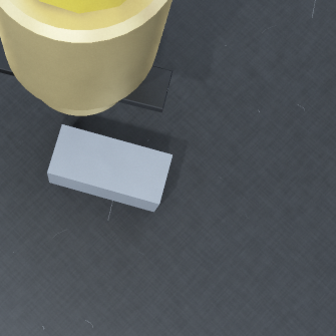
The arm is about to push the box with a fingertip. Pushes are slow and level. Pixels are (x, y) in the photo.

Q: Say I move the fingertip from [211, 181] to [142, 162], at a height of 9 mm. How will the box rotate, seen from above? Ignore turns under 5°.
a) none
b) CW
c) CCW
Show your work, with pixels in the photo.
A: In the photo, it goes mostly left.
The center of mass is at [109, 169].
The push's line passes above the center of mass.
Pushing left, above the center of mass, turns it counterclockwise.
Answer: c
